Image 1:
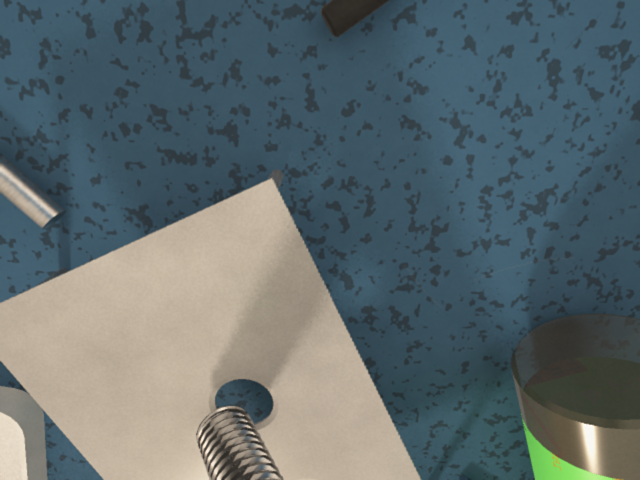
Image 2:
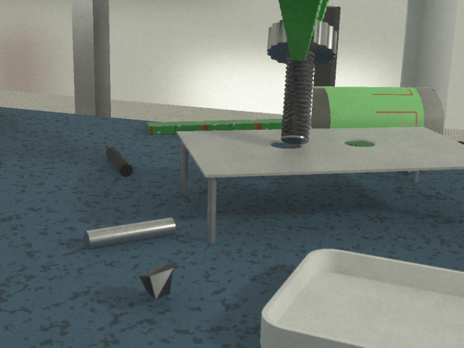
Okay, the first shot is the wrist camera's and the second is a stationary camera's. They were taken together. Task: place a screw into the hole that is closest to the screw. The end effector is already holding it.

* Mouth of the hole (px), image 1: [243, 404]
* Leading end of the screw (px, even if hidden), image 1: [223, 427]
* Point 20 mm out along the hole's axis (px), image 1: [233, 449]
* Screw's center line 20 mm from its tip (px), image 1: [241, 469]
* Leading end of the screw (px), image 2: [294, 140]
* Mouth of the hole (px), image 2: [286, 144]
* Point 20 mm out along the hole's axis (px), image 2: [287, 115]
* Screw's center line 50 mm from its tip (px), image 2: [299, 71]
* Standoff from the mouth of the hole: 0.4 cm
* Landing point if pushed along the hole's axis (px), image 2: [294, 147]
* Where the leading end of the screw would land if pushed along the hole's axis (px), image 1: [226, 418]

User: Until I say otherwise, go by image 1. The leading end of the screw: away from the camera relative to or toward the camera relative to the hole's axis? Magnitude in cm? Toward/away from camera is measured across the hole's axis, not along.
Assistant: Away, 0.8 cm

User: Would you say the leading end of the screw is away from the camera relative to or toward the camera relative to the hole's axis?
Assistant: Away

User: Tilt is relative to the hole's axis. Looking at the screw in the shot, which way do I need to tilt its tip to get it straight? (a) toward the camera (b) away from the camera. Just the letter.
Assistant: a

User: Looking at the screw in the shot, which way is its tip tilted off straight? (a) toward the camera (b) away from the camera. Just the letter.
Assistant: b

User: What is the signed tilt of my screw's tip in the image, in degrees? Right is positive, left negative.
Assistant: -26°
